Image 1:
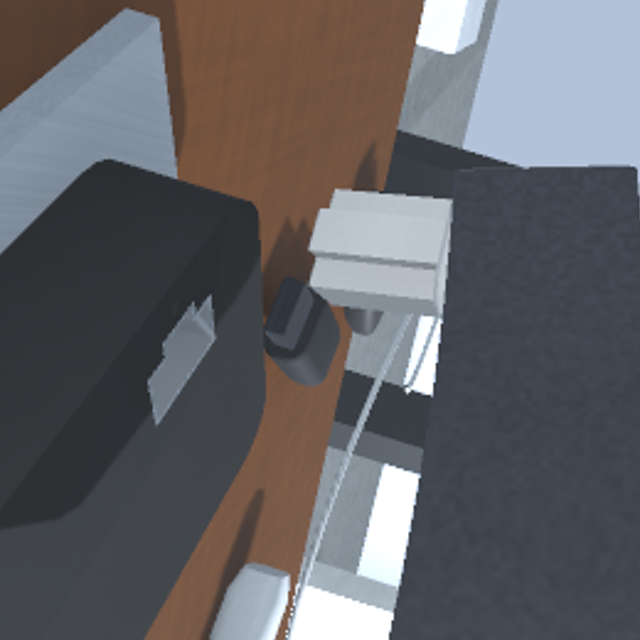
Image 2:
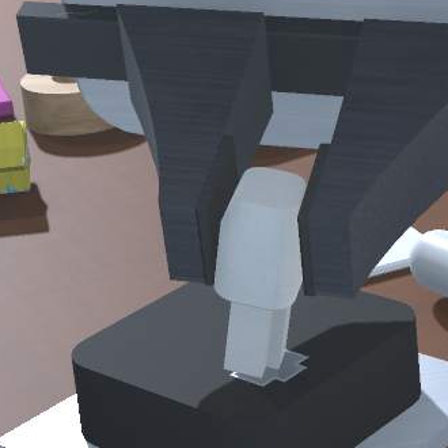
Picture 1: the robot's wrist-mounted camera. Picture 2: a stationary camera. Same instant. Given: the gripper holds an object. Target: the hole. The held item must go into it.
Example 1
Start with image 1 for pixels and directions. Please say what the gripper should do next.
Tilt the object's back end 9.4° toward the bottom of the picture and 11.6° away from the viewer, pivoting on its tip. Turn it 27.3° clockwise, as seen from its back end. Shift the object 16.6 mm toward the bottom of the picture and 1.7 mm toward the viewer. Then slide it straight in.
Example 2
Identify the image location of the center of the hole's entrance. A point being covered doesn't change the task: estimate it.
(183, 358)
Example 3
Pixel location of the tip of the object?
(331, 247)
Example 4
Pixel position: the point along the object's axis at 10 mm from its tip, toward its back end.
(414, 256)
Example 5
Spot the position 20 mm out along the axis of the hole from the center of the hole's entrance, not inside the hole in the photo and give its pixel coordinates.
(357, 412)
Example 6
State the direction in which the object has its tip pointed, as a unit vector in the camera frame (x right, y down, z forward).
[-0.97, -0.10, 0.21]
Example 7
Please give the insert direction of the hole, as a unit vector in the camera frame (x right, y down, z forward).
[-0.96, -0.29, 0.03]
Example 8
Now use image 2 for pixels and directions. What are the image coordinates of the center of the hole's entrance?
(269, 366)
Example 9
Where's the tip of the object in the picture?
(250, 354)
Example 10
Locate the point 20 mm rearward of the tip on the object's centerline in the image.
(262, 257)
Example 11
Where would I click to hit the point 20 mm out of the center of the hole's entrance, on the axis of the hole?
(259, 265)
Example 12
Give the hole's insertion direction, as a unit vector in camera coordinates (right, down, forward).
[0.10, 0.96, 0.27]
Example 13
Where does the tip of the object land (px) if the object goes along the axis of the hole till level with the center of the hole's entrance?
(256, 411)
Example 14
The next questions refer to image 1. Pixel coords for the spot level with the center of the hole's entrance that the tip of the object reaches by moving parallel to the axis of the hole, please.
(240, 219)
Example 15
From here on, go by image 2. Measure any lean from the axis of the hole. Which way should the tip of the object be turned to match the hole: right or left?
Right
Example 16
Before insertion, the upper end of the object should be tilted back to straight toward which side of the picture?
Left
